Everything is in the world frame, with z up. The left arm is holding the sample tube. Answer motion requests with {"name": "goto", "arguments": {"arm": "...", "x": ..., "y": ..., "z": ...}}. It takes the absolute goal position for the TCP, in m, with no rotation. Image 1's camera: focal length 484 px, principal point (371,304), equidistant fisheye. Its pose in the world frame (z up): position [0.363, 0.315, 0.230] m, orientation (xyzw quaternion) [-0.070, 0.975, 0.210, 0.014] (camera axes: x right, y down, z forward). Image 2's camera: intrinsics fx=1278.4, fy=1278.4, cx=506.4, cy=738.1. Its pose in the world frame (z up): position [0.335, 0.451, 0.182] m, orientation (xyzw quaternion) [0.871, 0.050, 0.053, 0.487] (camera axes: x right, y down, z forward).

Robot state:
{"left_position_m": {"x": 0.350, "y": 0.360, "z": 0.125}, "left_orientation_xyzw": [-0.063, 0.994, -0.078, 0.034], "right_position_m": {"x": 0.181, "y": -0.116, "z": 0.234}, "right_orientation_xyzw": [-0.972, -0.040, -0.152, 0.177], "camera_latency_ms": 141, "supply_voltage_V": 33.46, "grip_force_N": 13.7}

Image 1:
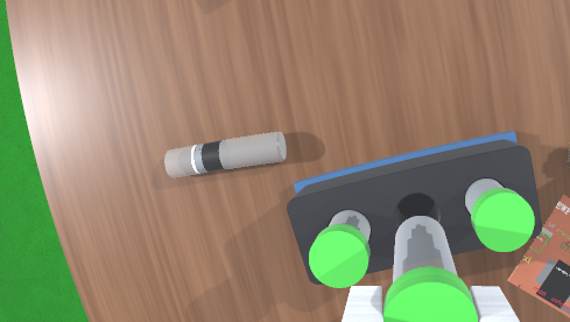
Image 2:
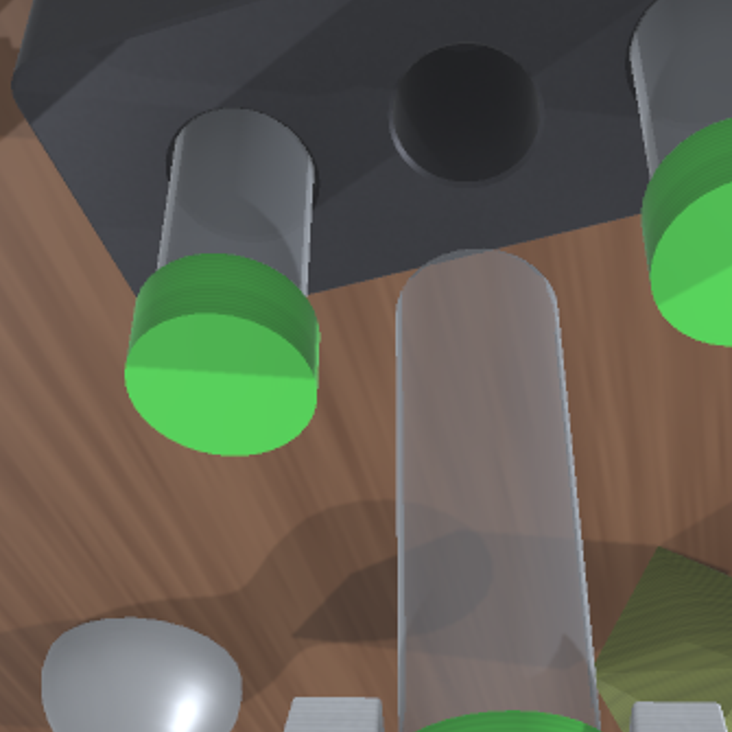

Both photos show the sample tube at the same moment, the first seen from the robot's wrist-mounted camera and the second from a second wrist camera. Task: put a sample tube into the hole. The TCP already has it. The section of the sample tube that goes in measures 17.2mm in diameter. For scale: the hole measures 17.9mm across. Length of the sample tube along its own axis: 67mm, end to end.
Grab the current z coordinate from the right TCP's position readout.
0.234 m

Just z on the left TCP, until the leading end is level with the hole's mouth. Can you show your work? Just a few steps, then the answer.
Now at {"x": 0.350, "y": 0.360, "z": 0.125}
Move by {"x": 0.000, "y": 0.000, "z": -0.034}
x: 0.350 + 0.000 = 0.350
y: 0.360 + 0.000 = 0.360
z: 0.125 - 0.034 = 0.091
Final answer: {"name": "goto", "arguments": {"arm": "left", "x": 0.350, "y": 0.360, "z": 0.091}}

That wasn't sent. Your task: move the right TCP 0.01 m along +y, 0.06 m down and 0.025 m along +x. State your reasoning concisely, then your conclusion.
Now at {"x": 0.181, "y": -0.116, "z": 0.234}
Move by {"x": 0.025, "y": 0.010, "z": -0.060}
x: 0.181 + 0.025 = 0.206
y: -0.116 + 0.010 = -0.106
z: 0.234 - 0.060 = 0.174
Final answer: {"name": "goto", "arguments": {"arm": "right", "x": 0.206, "y": -0.106, "z": 0.174}}
